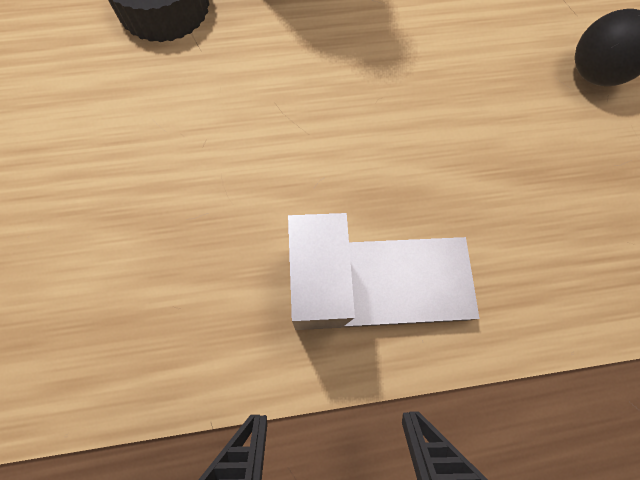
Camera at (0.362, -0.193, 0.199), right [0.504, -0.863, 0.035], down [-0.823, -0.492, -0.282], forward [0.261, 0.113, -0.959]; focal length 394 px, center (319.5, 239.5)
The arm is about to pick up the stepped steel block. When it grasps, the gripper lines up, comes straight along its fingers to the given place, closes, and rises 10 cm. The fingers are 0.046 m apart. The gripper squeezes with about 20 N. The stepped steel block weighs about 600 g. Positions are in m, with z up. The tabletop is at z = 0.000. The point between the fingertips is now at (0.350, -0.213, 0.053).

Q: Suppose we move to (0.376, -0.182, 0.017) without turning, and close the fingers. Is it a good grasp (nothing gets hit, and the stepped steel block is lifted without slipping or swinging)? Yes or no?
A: Yes
